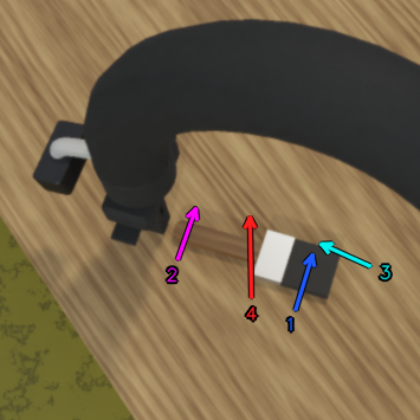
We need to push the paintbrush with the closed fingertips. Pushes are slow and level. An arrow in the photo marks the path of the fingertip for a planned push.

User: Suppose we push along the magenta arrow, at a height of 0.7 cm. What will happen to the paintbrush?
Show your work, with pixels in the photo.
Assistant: The push goes from [177, 258] to [195, 208].
In the photo, it goes mostly up.
The center of mass is at [267, 256].
The push's line passes left of the center of mass.
Pushing up, left of the center of mass, turns it clockwise.
Answer: It slides, and turns clockwise by about 25° (seen from above).
